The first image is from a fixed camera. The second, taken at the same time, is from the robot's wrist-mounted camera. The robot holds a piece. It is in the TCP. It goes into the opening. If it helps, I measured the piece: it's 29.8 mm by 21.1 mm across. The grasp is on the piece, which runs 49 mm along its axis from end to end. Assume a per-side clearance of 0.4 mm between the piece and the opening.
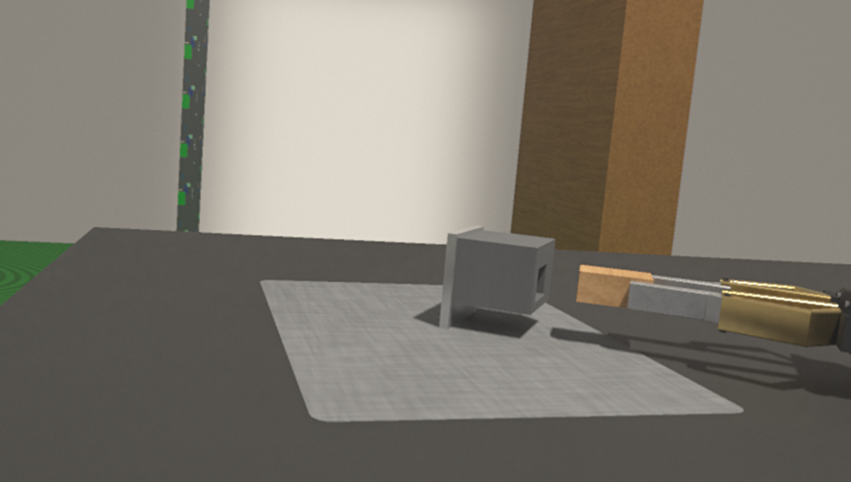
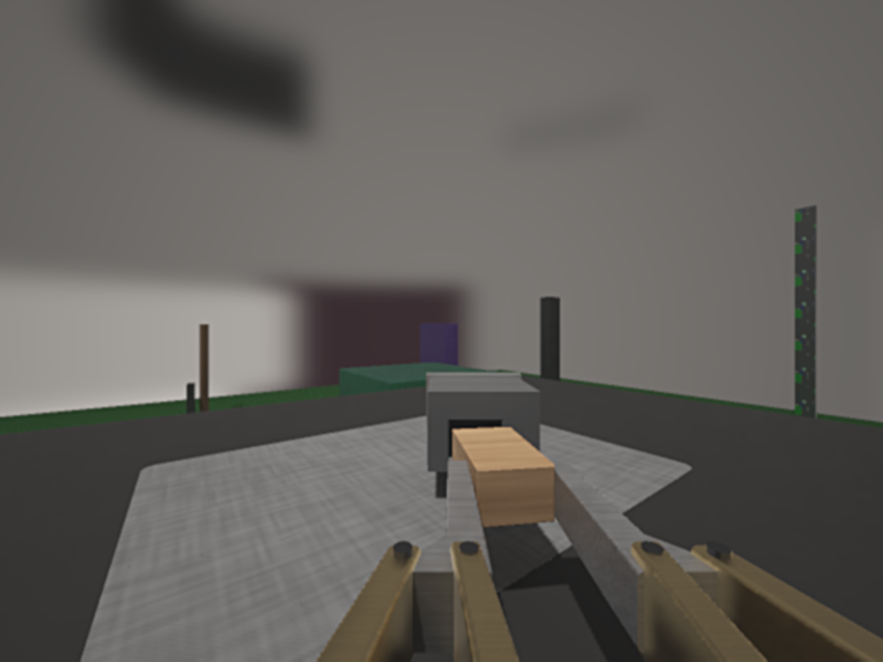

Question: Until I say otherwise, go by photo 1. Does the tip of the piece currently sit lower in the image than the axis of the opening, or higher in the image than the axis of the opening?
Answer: Higher
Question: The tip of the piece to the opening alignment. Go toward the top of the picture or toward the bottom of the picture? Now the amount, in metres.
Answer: 0.0034 m down
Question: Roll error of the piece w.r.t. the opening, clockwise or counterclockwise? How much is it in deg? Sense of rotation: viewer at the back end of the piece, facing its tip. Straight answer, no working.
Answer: 0.0°
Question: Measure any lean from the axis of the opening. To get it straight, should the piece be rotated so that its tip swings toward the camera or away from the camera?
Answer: Away from the camera
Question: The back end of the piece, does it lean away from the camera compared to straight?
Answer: Yes
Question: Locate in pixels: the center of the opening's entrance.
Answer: [541, 282]
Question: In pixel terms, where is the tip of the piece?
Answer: [578, 282]
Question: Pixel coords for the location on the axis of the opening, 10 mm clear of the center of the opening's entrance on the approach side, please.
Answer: [555, 284]
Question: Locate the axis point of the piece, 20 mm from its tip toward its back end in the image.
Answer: [607, 286]
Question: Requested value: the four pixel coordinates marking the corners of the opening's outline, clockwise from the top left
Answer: [538, 270], [547, 264], [544, 294], [535, 300]
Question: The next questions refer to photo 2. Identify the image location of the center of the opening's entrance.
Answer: [475, 439]
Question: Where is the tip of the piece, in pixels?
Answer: [481, 448]
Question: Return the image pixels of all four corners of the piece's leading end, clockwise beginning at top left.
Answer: [453, 430], [508, 427], [508, 467], [453, 470]
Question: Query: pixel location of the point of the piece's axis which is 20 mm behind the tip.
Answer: [493, 464]
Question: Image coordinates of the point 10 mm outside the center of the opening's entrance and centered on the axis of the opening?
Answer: [477, 445]
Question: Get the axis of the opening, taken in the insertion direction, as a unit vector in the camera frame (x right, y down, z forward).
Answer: [0.00, 0.00, 1.00]
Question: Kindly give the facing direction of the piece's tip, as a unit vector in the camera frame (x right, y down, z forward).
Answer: [-0.14, -0.01, 0.99]
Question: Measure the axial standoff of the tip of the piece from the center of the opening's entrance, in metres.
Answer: 0.0256
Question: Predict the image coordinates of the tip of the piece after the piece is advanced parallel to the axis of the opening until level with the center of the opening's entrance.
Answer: [475, 433]
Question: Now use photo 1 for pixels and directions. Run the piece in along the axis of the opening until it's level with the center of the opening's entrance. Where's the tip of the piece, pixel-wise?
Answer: [542, 277]
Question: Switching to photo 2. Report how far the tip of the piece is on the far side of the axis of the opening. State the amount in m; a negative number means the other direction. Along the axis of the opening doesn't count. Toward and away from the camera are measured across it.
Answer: -0.0033
